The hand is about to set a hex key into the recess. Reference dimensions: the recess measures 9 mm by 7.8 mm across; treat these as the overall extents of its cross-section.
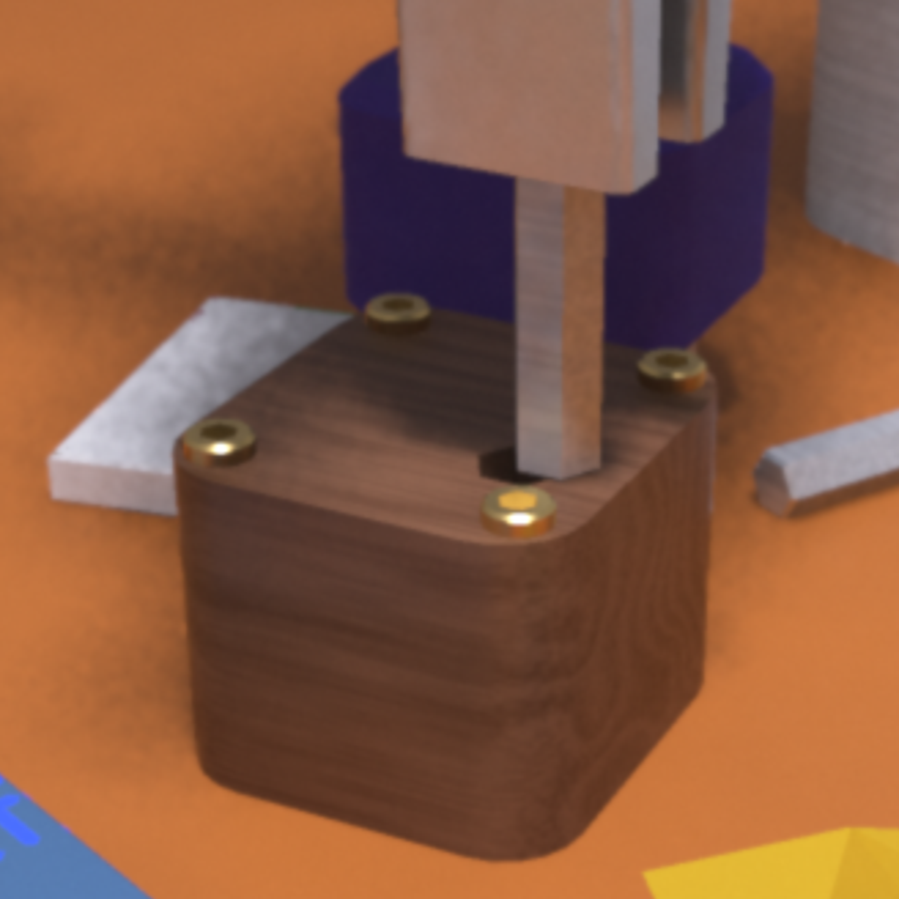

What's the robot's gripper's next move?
Shift the hex key 3 mm to the left. Then slide it straight in.
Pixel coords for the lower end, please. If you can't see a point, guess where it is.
(557, 463)
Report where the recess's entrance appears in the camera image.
(520, 465)
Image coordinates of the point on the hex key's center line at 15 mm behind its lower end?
(558, 312)
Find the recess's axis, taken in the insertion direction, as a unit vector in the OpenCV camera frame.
[-0.04, 0.85, 0.53]
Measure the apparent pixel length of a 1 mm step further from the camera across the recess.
4.8
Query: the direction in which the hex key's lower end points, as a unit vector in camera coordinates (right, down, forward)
[-0.04, 0.85, 0.53]
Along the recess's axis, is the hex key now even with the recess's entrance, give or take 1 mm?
yes
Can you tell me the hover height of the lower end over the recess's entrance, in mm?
0
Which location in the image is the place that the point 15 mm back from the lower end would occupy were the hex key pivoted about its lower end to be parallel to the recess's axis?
(558, 312)
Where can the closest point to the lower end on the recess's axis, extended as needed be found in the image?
(520, 464)
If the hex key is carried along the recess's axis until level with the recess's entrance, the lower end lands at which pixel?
(557, 465)
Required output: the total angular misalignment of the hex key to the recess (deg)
0
